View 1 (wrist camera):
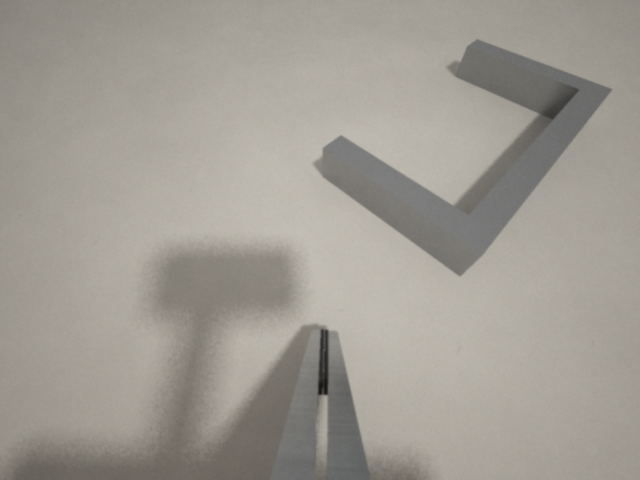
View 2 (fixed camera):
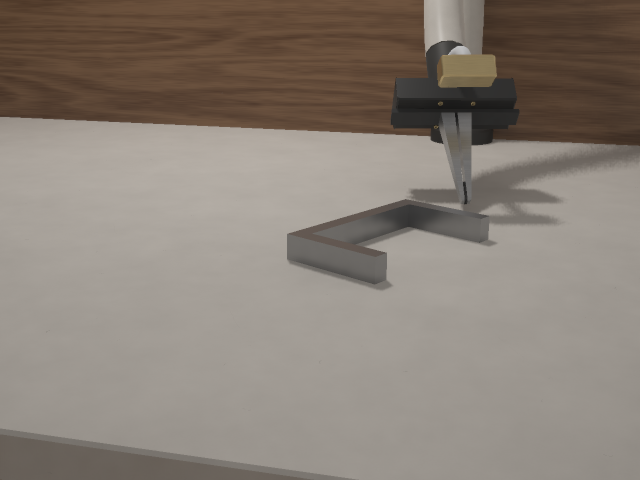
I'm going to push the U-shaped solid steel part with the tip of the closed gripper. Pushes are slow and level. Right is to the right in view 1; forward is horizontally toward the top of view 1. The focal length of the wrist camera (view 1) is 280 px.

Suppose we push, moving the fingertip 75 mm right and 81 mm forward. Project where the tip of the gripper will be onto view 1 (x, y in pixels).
[463, 178]

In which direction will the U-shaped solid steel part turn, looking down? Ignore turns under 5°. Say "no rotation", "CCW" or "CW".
no rotation
